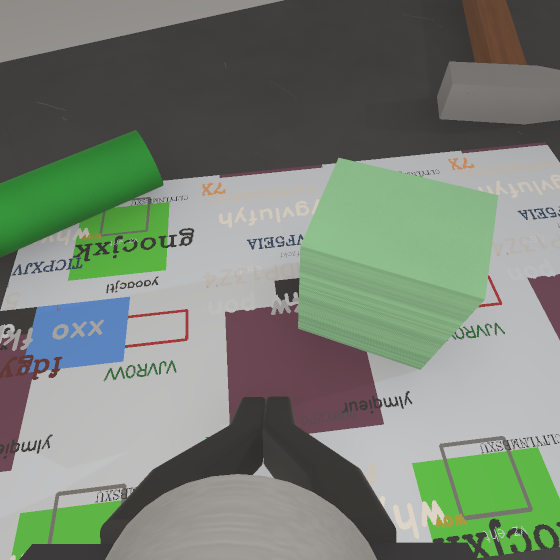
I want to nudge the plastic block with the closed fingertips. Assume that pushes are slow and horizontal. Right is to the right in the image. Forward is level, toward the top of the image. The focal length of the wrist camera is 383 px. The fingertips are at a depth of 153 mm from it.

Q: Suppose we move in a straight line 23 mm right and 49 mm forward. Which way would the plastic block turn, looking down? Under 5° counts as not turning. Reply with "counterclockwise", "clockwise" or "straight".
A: clockwise
